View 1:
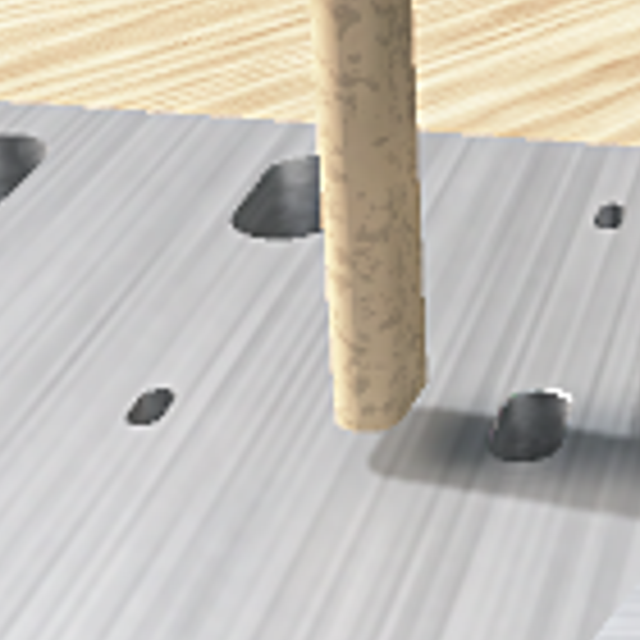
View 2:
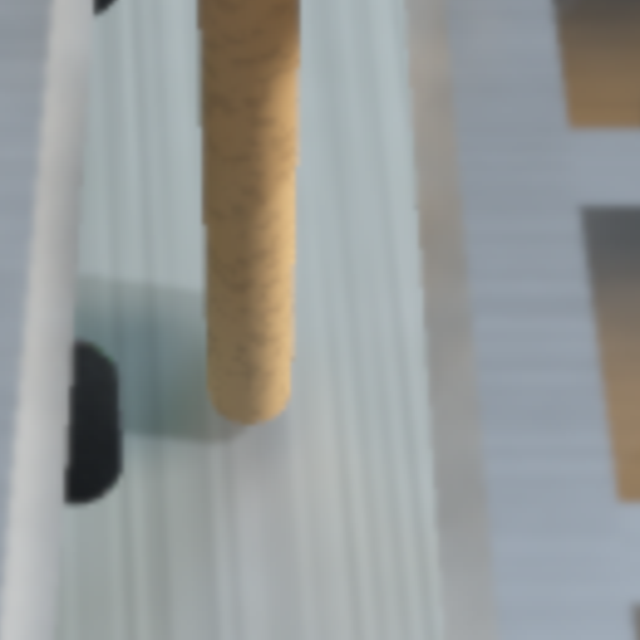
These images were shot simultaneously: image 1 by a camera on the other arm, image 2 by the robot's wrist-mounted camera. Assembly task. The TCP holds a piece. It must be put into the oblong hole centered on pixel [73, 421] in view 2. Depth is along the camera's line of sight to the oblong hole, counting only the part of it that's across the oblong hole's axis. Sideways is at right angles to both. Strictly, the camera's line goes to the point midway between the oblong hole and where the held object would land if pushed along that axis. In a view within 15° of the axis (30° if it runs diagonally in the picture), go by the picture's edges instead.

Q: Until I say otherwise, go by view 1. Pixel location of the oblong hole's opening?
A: (531, 424)

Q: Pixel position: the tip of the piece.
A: (382, 398)

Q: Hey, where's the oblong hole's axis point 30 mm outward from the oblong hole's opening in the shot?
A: (517, 22)

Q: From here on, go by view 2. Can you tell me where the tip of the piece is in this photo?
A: (249, 345)

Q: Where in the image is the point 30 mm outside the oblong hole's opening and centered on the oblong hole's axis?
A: (46, 101)

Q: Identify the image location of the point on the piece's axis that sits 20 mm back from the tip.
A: (249, 149)

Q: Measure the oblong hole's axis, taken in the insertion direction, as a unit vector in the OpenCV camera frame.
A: [-0.01, 0.60, 0.80]

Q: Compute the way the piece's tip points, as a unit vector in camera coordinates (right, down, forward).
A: [0.00, 0.57, 0.82]

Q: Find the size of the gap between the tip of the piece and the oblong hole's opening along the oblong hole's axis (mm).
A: 3.0

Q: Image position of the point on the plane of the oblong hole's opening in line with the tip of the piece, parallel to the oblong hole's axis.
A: (248, 373)

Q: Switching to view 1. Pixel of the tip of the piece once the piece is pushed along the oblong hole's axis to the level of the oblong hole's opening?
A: (385, 435)

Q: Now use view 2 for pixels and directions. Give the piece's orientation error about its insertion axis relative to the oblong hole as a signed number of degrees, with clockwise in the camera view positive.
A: 4°

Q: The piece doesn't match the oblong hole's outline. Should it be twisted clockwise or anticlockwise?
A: anticlockwise

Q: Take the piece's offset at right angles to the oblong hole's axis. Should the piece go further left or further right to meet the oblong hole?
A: left

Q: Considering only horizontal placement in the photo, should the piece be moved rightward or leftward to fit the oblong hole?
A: It should be moved leftward.

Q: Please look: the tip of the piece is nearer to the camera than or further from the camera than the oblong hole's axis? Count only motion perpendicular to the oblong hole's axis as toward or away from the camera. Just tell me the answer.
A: Further

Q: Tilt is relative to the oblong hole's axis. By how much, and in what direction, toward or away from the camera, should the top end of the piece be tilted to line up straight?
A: 2° away from the camera
